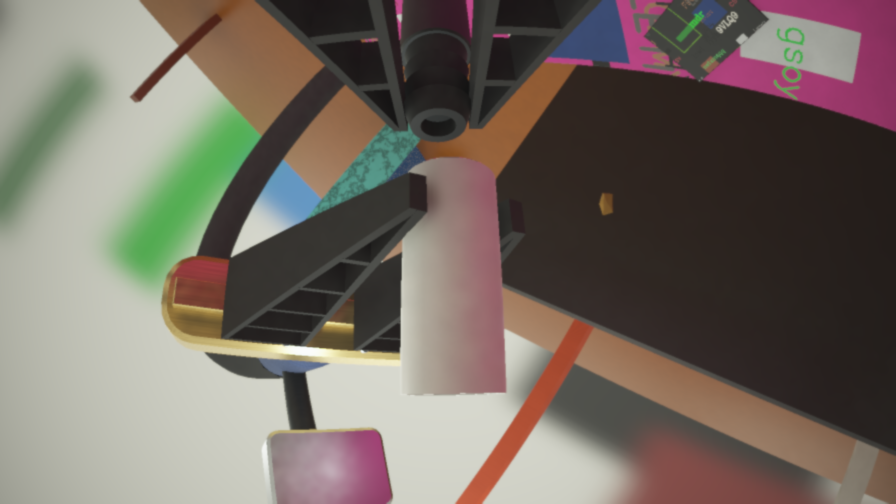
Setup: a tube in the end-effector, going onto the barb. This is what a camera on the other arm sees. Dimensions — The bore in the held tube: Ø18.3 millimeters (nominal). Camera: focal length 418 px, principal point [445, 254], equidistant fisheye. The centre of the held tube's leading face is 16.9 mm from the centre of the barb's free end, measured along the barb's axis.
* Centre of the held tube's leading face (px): [449, 180]
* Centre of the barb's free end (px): [438, 126]
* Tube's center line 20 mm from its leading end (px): [451, 264]
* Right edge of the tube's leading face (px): [494, 180]
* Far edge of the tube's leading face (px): [450, 201]
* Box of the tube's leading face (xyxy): [404, 156, 495, 201]
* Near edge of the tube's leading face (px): [449, 156]
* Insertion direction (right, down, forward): [-0.03, -0.94, 0.35]
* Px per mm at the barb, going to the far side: 2.4
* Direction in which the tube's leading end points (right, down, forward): [-0.01, -0.94, 0.34]
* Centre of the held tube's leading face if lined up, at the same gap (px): [440, 183]
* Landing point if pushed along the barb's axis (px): [447, 123]
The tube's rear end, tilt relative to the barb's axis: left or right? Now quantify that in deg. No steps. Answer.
1 degree left
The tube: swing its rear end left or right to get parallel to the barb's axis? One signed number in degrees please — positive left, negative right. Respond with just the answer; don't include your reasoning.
-1
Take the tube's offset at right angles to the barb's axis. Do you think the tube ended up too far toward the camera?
Yes
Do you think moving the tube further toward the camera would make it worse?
Yes
